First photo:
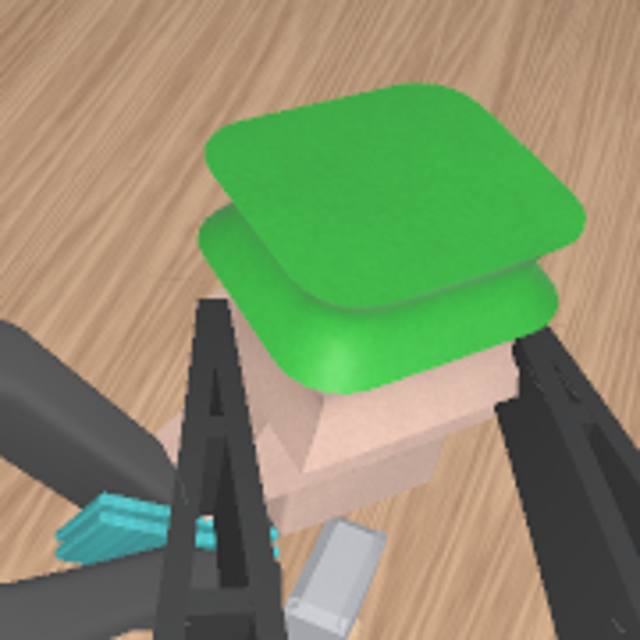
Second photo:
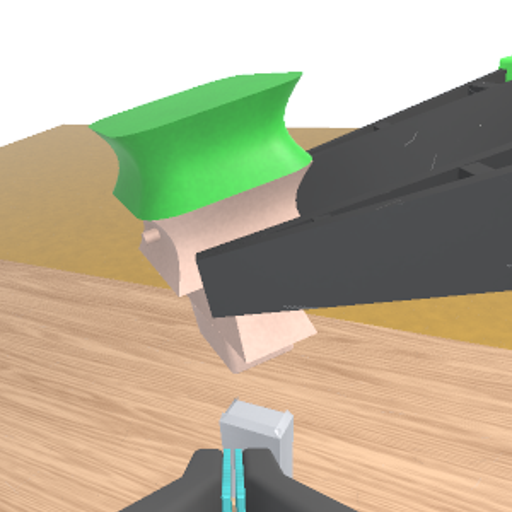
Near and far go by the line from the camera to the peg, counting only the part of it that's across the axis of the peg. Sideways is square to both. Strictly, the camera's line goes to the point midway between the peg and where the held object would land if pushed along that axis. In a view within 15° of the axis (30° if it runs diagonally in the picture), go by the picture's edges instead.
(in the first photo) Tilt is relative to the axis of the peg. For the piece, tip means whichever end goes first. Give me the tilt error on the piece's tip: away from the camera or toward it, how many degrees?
Toward the camera, 9°
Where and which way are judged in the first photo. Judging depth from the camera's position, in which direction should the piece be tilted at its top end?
Toward the camera's position
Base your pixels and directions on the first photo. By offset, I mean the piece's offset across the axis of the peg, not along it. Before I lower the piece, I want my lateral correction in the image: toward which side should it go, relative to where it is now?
The right.
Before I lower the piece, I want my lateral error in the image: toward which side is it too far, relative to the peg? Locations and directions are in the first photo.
The left.
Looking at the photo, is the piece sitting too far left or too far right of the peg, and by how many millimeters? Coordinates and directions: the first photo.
Too far left, 4.9 mm
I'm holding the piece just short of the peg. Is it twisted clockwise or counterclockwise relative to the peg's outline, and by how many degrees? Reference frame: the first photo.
Clockwise, 41 degrees.
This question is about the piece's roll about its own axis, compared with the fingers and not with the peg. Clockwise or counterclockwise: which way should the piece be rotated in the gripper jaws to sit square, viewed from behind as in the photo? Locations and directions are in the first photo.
Clockwise
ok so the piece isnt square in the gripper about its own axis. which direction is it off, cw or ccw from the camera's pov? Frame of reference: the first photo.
ccw
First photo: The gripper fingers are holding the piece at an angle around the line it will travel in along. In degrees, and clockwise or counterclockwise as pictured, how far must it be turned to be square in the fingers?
19 degrees, clockwise
